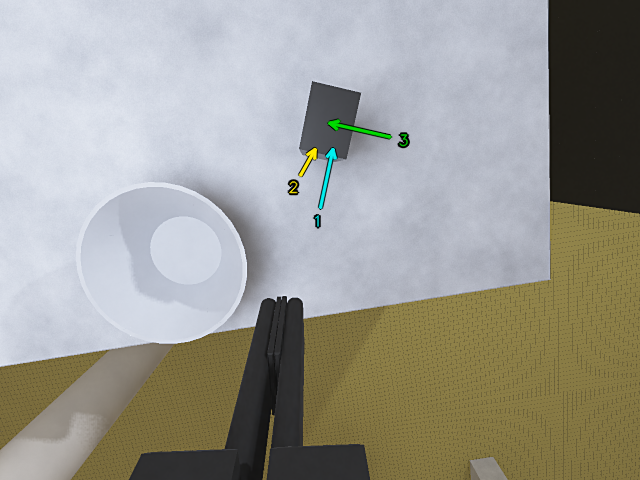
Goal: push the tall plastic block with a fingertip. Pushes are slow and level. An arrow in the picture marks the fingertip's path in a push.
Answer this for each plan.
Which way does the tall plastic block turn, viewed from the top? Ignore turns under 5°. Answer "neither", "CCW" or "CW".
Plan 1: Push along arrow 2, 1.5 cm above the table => neither
